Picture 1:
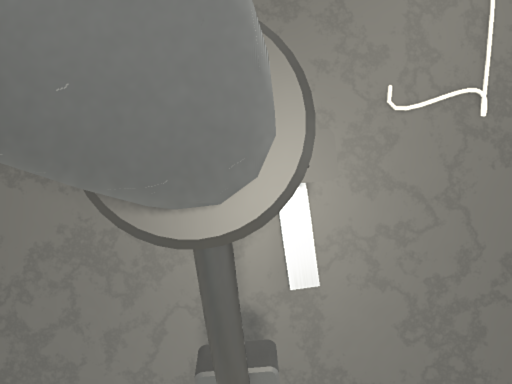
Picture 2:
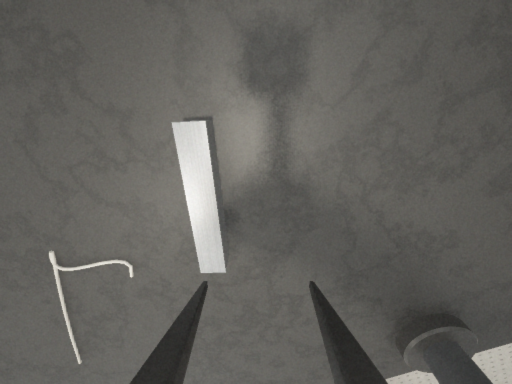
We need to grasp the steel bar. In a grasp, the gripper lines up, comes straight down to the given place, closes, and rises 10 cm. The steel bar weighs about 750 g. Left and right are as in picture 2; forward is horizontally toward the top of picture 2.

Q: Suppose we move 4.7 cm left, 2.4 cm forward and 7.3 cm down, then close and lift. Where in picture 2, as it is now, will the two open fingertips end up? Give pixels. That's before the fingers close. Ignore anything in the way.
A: (173, 202) and (242, 202)

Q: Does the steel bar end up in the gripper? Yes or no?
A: Yes
